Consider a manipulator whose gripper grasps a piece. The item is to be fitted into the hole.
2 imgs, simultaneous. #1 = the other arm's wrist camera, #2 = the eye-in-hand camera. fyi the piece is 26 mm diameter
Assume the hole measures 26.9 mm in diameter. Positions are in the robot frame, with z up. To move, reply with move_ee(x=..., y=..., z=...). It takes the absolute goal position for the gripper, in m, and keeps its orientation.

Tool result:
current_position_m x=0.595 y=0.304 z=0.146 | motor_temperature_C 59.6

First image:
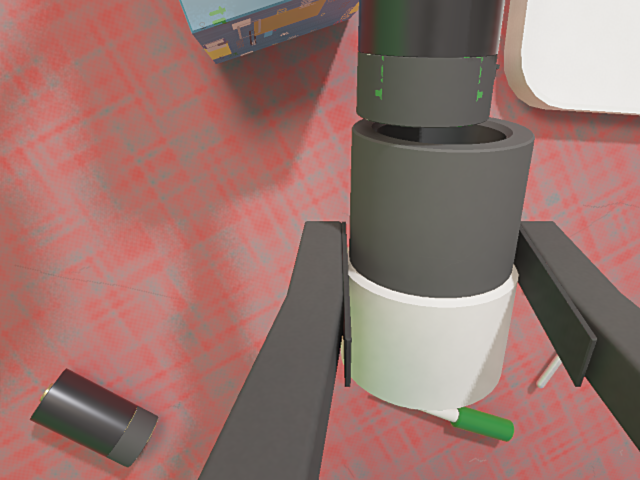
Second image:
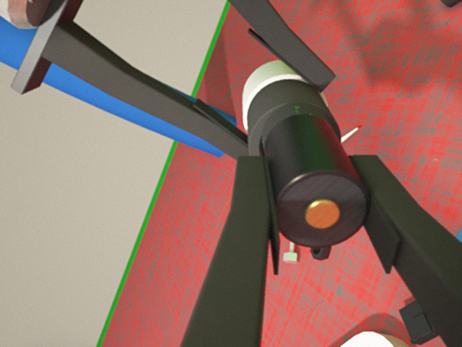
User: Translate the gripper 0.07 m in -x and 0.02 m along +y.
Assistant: move_ee(x=0.525, y=0.324, z=0.146)
